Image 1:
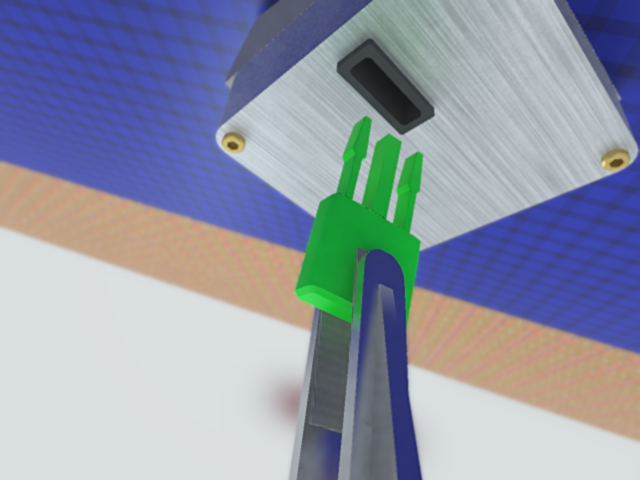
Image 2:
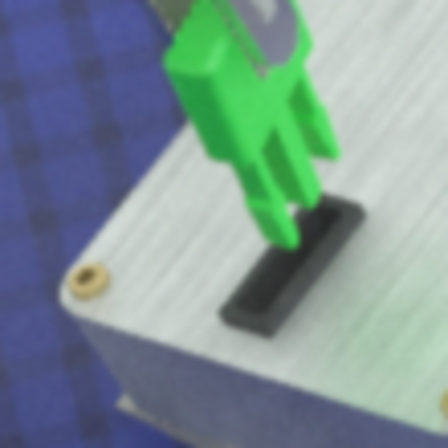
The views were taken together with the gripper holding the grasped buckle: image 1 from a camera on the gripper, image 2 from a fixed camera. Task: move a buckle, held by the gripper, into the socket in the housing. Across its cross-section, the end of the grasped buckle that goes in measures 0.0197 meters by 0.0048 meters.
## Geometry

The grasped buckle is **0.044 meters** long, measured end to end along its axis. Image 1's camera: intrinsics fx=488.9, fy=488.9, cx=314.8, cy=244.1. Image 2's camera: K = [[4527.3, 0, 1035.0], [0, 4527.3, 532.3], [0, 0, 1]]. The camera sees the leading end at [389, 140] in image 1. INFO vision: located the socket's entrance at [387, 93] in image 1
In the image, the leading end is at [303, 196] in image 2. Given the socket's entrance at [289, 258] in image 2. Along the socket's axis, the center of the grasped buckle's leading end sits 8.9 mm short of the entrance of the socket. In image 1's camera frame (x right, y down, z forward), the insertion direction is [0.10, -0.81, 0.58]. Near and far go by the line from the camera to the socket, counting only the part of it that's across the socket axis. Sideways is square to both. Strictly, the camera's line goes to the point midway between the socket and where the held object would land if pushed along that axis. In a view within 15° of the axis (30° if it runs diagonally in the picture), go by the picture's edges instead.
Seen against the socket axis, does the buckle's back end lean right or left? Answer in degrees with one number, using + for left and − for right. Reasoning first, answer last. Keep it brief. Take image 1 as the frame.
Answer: Leading end at [389, 140]
30 mm back along its center line: [364, 252]
If it were straight, that would be at [387, 244]
The difference has a component of 22.5 px left
At about 4.99 px/mm, that's 22.5 / 4.99 = 4.5 mm
Its back end leans asin(4.5 / 30) = 9° that way, so its leading end points right
Answer: 9
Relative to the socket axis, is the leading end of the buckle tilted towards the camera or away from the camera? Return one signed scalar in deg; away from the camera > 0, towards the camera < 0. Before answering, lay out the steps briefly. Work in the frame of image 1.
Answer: Leading end at [389, 140]
30 mm back along its center line: [364, 252]
If it were straight, that would be at [387, 244]
The difference has a component of 10.0 px away from the camera
At about 2.87 px/mm, that's 10.0 / 2.87 = 3.5 mm
Its back end leans asin(3.5 / 30) = 7° that way, so its leading end points towards the camera
Answer: -7
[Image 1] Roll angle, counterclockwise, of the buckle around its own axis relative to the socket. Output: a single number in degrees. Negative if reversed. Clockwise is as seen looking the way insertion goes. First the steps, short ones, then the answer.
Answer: Across its leading end, its midline runs from [359, 120] to [417, 159]
Matched to the socket, that would run from [364, 117] to [411, 162]
So it's rolled about 12° counterclockwise
Answer: 12
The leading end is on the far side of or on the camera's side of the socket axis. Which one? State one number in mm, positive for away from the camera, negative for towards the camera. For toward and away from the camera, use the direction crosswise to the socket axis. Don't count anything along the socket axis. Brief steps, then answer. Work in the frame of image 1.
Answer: Image 1: leading end at [389, 140], socket at [387, 93]
Image 2: leading end at [303, 196], socket at [289, 258]
Let g be the gap along the axis, d the offset away from image 1's camera, and s the offset to the right in image 1
s ≈ 0.7 mm
In image 1 it looks 10.5 mm out along the axis: 0.6 g + 0.8 d = 10.5
In image 2 it looks 6.5 mm out along the axis: 0.76 g - 0.1 d + 0.65 s = 6.5
Solving: g = 8.8 mm, d = 6.5 mm
Answer: 6.5
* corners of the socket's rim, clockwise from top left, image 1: [347, 70], [368, 55], [423, 114], [403, 127]
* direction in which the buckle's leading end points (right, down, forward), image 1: [0.24, -0.86, 0.45]
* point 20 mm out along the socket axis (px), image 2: [231, 168]
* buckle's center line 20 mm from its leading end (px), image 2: [266, 111]
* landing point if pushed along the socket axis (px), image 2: [328, 236]
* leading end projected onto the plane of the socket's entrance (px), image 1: [389, 115]
